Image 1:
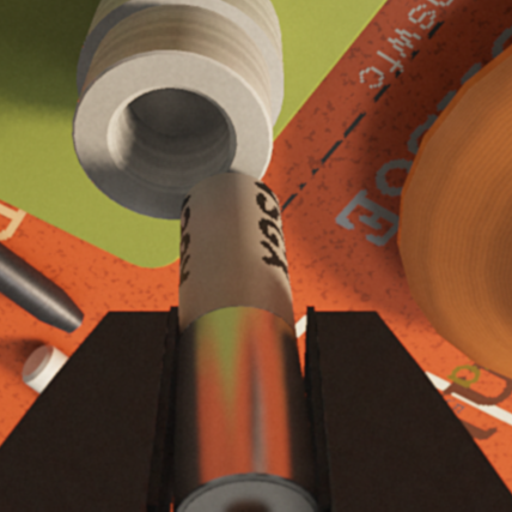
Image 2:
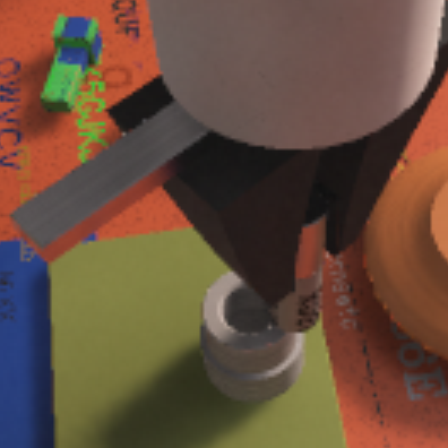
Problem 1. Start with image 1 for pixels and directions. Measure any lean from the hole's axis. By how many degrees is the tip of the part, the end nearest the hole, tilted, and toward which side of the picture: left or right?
3° to the left
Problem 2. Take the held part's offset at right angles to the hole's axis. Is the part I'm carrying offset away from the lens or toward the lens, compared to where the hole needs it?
It's offset away from the lens.
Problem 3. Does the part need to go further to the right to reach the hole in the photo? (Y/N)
N
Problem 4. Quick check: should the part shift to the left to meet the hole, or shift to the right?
It should shift to the left.
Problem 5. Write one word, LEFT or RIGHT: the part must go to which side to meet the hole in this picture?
LEFT
